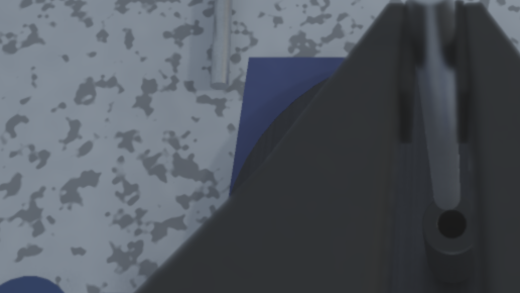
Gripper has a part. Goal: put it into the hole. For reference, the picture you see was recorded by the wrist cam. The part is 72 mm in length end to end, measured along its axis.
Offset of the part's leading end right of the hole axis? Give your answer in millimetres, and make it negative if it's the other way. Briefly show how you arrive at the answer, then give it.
Tip at (447, 197), hole at (451, 223)
Gap along the axis ≈ 8.9 mm
Pushed straight in, it lands at (447, 209)
Its miss has a component of 3.9 px left
Scale that way ≈ 4.9 px/mm
Offset = 3.9 / 4.9 = 0.8 mm
Answer: -0.8

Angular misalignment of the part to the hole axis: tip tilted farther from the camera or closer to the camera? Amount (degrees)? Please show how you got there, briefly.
If it were straight, the part would be seen about 17° from end-on
It's seen about 18° from end-on
Its back end leans 18 - 17 = 1° farther from the camera, so its tip points closer to the camera
Answer: 1° closer

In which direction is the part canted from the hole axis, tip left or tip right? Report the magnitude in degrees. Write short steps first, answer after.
Tip at (447, 197)
50 mm back along its center line: (437, 77)
If it were straight, that would be at (444, 88)
The difference has a component of 6.8 px left
At about 7.49 px/mm, that's 6.8 / 7.49 = 0.9 mm
Its back end leans asin(0.9 / 50) = 1° that way, so its tip points right
Answer: 1° right

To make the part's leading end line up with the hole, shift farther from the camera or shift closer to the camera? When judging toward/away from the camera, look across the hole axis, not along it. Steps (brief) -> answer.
Tip at (447, 197), hole at (451, 223)
Gap along the axis ≈ 8.9 mm
Pushed straight in, it lands at (447, 209)
Its miss has a component of 13.7 px farther from the camera
Scale that way ≈ 4.86 px/mm
Offset = 13.7 / 4.86 = 2.8 mm
Answer: closer

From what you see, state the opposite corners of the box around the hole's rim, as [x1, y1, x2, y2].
[437, 209, 466, 237]

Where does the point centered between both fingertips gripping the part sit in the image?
(434, 24)

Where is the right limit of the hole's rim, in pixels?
(466, 223)

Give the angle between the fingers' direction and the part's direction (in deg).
64

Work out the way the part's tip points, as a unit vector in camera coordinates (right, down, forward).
[0.06, 0.49, 0.87]
